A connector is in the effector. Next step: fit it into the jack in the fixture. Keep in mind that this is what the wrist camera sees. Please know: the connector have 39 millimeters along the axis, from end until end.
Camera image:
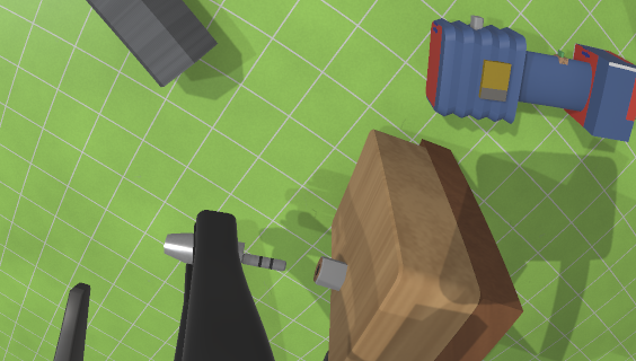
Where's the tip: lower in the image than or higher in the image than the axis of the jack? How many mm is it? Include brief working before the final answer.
Tip at (285, 266), jack at (318, 269)
Gap along the axis ≈ 9.6 mm
Pushed straight in, it lands at (314, 274)
Its miss has a component of 6.2 px toward the bottom of the picture
Scale that way ≈ 3.2 px/mm
Offset = 6.2 / 3.2 = 1.9 mm
Answer: 1.9 mm lower

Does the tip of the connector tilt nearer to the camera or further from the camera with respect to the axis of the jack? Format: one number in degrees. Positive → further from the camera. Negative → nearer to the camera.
-3

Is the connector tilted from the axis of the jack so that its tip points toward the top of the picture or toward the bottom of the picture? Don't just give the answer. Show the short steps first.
Tip at (285, 266)
30 mm back along its center line: (192, 248)
If it were straight, that would be at (194, 239)
The difference has a component of 9.7 px toward the bottom of the picture
At about 3.16 px/mm, that's 9.7 / 3.16 = 3.1 mm
Its rear end leans asin(3.1 / 30) = 6° that way, so its tip points toward the top of the picture
Answer: up
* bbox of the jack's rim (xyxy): [315, 263, 320, 275]
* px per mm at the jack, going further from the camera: 0.6
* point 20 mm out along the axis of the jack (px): (256, 251)
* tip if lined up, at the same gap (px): (288, 260)
